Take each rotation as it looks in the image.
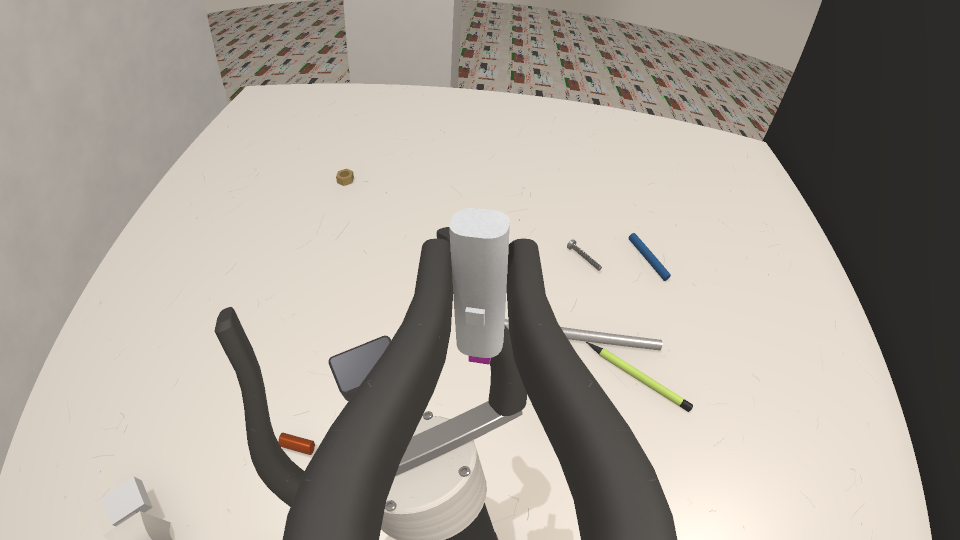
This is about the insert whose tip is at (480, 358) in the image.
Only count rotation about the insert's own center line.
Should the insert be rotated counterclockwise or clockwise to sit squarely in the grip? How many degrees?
counterclockwise, 11°
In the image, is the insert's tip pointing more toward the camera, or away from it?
away
